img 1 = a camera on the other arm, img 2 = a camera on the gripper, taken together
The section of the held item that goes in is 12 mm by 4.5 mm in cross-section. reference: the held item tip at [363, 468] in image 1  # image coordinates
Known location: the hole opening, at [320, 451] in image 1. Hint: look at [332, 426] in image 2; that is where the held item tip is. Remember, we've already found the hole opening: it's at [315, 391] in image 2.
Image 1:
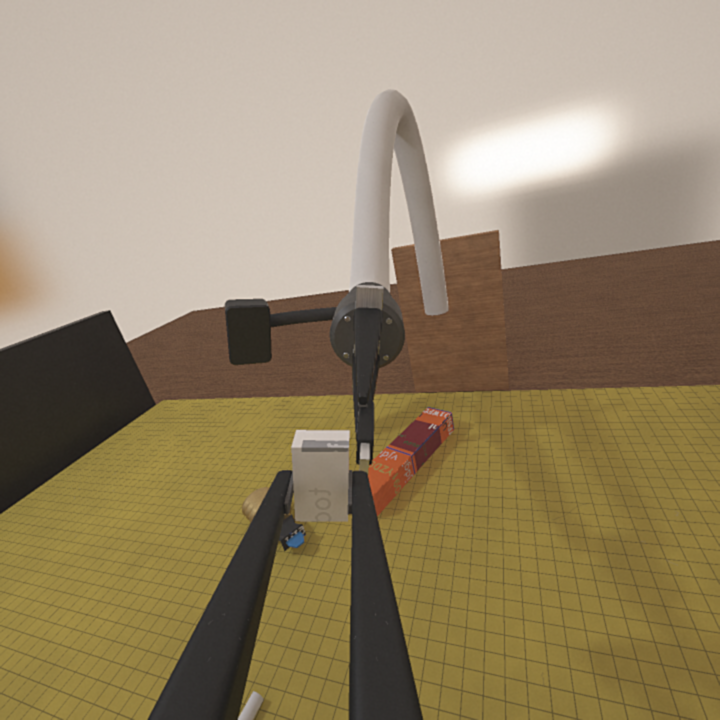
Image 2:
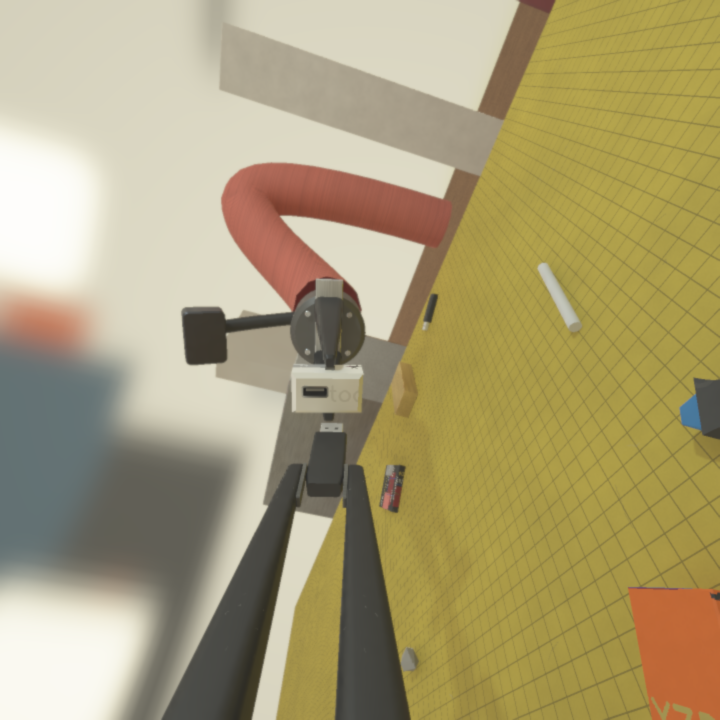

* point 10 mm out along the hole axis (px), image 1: [322, 439]
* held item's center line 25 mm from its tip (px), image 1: [365, 436]
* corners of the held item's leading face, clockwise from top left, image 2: [321, 422], [343, 423], [343, 430], [321, 429]
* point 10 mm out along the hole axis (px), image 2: [314, 399]
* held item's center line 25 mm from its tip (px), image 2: [328, 452]
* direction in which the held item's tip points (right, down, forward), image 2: [0.00, -0.36, 0.93]
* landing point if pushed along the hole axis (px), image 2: [332, 425]
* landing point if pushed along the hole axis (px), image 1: [364, 469]
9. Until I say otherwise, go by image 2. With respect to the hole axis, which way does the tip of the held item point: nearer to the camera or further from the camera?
nearer
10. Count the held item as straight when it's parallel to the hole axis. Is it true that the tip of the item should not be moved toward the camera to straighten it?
Yes
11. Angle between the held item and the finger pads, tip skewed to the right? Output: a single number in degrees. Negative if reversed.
0
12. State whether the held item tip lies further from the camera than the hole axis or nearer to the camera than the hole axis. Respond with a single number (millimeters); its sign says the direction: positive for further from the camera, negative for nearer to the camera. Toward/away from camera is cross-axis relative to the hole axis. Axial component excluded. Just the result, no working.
20.6
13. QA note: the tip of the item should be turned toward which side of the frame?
Left
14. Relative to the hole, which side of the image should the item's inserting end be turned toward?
Left
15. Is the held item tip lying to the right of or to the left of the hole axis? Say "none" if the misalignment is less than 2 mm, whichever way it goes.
right
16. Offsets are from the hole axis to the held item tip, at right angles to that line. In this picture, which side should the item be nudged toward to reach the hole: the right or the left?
It should be nudged toward the left.
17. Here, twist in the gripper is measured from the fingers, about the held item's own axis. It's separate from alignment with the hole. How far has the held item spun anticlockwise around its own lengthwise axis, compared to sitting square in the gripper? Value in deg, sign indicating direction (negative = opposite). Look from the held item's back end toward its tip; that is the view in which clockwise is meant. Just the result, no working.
0
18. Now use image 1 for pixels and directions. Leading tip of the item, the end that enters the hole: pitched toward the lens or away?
Away
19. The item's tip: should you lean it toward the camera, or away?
toward
